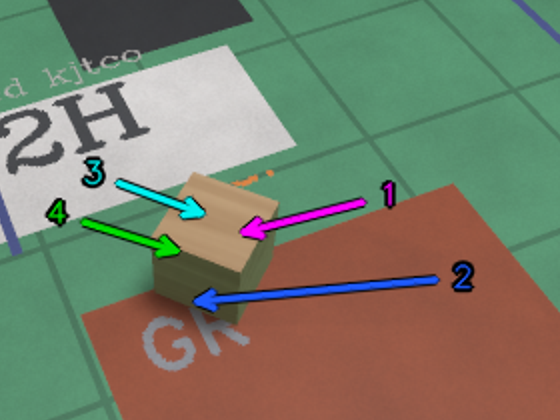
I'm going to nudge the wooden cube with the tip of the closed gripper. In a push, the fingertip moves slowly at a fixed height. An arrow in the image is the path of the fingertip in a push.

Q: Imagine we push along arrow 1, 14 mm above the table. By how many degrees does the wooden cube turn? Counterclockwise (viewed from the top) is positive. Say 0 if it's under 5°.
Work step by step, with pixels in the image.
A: The push goes from [362, 202] to [244, 232].
In the image, it goes mostly left.
The center of mass is at [214, 248]. Projected to the push's height, it's at [215, 241].
The push's line passes through the center of mass.
Pushing left, through the center of mass, slides it with almost no turn.
Answer: 0
